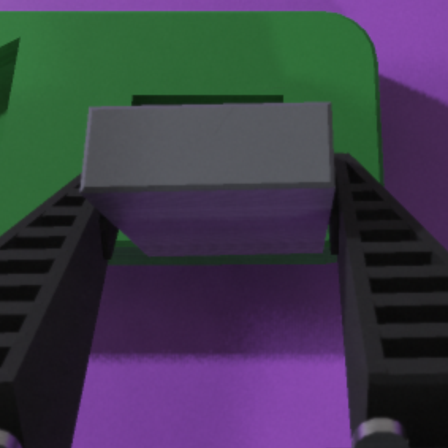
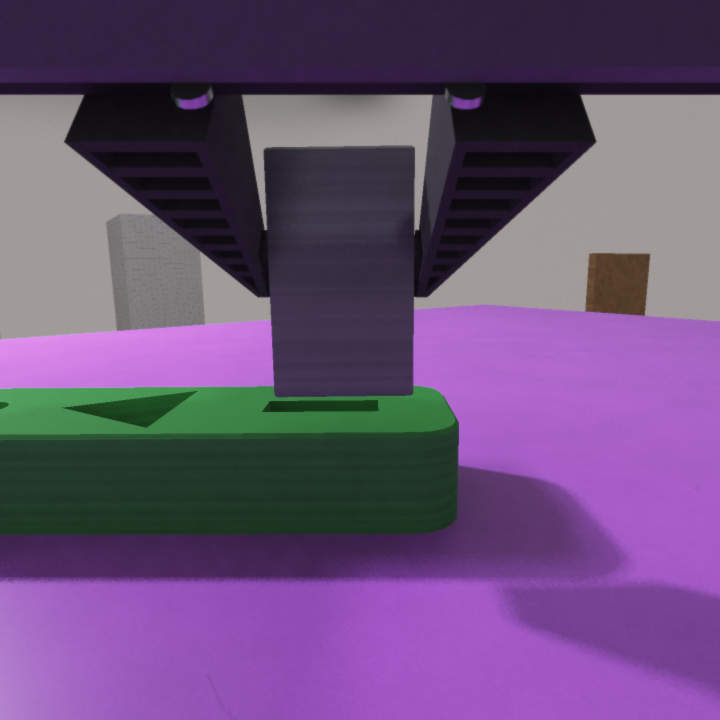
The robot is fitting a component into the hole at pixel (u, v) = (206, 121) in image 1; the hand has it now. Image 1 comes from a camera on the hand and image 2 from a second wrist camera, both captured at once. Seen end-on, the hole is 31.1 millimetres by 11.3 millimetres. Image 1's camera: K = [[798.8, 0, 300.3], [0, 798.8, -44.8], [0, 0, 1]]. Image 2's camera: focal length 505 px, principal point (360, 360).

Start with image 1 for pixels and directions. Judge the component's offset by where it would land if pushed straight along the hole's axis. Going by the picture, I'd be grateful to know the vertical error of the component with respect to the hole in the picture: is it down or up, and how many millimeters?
Down, 21.6 mm

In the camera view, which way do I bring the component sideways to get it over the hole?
To the left

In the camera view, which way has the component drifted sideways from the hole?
To the right

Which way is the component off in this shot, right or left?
It's off to the right.
